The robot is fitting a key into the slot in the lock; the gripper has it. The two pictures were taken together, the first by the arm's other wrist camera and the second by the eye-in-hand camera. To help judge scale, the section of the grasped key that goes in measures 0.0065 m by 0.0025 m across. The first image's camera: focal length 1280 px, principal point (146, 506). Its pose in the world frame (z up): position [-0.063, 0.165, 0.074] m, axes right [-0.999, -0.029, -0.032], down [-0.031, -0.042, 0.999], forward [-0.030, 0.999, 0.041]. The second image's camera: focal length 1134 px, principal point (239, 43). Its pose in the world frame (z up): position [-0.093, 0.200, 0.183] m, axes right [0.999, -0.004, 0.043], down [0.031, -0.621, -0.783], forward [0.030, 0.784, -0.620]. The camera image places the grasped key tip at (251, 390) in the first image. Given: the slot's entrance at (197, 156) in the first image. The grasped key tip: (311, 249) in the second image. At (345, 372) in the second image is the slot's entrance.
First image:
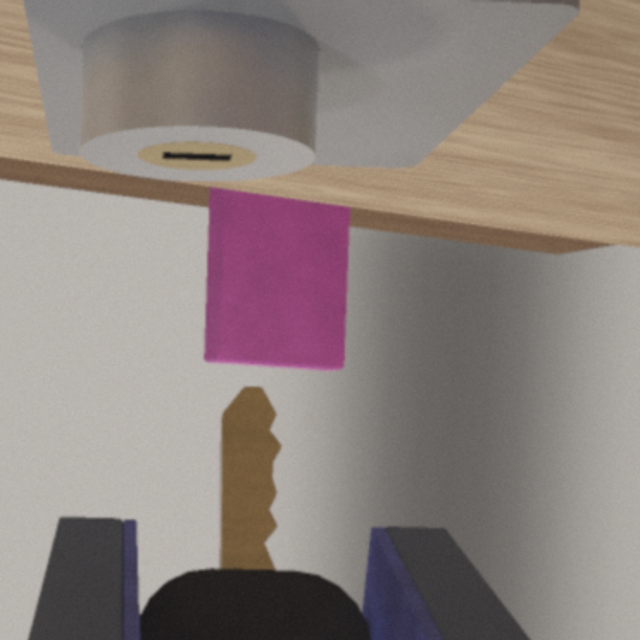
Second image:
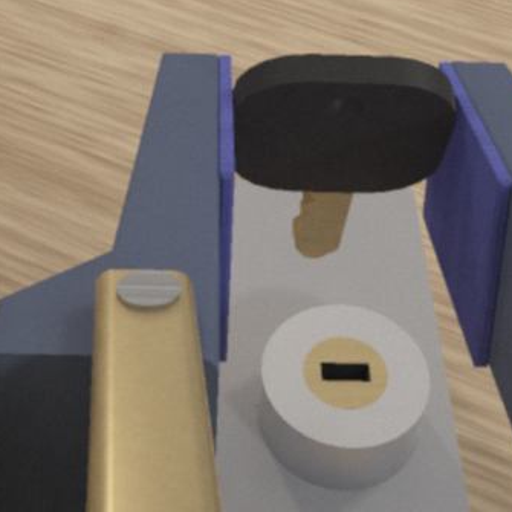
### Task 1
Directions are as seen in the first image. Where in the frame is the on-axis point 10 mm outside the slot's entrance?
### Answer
(193, 252)

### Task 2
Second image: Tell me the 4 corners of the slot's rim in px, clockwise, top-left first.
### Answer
(320, 362), (369, 363), (371, 382), (321, 381)

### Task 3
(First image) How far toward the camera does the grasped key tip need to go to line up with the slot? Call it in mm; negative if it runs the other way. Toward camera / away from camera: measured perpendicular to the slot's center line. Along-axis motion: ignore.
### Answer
2.6

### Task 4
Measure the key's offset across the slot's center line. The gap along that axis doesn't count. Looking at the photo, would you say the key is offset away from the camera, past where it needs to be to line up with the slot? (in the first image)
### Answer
Yes

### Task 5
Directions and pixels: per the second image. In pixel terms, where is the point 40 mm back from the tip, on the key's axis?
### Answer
(347, 89)

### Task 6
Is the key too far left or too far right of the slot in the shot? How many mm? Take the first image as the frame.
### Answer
Right, 6.6 mm

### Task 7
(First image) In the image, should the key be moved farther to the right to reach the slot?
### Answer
No

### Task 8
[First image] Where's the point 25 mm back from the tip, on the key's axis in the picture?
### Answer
(251, 621)

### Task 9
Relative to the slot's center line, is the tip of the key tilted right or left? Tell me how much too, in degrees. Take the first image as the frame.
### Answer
left, 1.4 deg

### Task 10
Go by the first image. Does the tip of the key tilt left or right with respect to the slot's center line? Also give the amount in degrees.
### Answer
left, 1.4 deg

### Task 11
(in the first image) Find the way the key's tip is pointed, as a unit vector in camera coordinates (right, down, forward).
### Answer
[0.02, -0.97, 0.25]

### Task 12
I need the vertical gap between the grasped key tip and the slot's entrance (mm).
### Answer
24.1 mm

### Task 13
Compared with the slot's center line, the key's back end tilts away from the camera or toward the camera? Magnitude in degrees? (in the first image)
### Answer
toward, 16.8 deg

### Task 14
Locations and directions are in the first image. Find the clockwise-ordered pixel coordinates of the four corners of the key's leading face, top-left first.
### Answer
(244, 386), (262, 386), (259, 394), (241, 394)

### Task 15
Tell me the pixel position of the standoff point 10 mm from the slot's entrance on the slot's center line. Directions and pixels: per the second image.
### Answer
(352, 329)

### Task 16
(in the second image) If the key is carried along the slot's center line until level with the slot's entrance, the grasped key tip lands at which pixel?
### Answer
(298, 359)

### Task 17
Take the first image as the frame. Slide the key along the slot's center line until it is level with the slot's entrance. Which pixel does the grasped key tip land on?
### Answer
(259, 163)

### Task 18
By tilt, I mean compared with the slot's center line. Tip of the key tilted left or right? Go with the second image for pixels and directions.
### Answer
Left

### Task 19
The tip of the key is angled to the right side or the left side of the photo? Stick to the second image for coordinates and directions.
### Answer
It is angled to the left side.
